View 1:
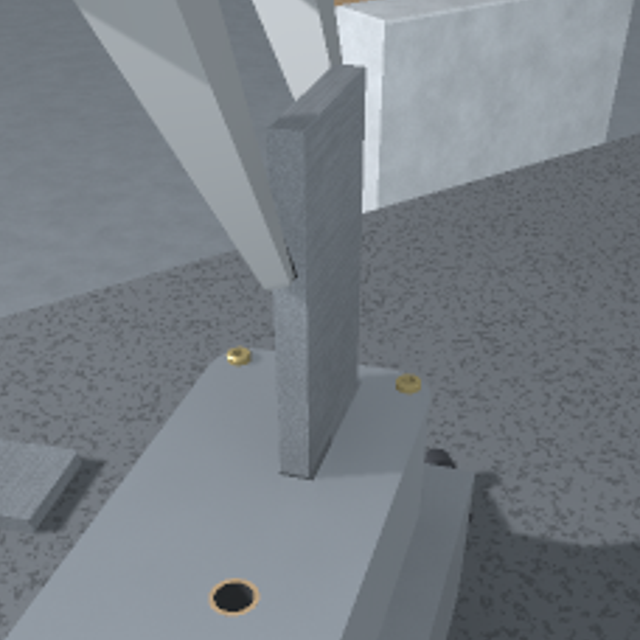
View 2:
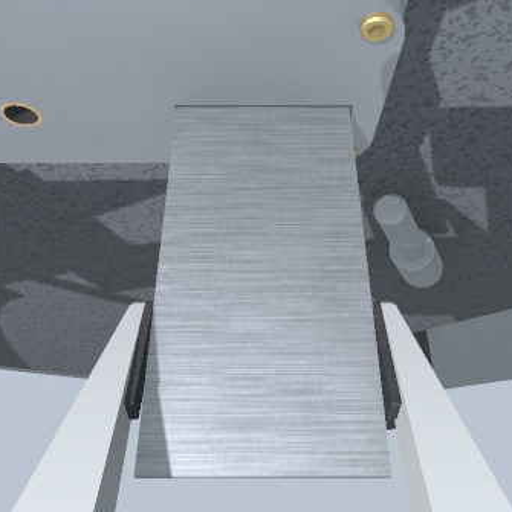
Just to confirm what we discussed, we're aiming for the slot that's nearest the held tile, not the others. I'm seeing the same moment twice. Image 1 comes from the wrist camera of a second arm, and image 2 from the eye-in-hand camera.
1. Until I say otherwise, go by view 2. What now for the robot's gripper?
It's lined up and straight, so slide it straight in.
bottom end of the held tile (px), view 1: [321, 424]
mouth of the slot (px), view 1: [323, 424]
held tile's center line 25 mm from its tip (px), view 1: [321, 311]
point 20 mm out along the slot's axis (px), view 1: [323, 336]
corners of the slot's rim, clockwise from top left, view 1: [331, 375], [362, 380], [313, 480], [278, 474]
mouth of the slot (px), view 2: [263, 115]
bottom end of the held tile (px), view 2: [262, 114]
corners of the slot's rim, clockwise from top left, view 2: [174, 104], [353, 104], [348, 124], [179, 124]
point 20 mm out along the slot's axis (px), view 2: [264, 202]
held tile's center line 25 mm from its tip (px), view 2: [262, 227]
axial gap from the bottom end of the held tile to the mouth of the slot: 0.2 mm
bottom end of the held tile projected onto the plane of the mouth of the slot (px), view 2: [262, 114]
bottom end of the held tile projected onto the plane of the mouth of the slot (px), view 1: [321, 424]
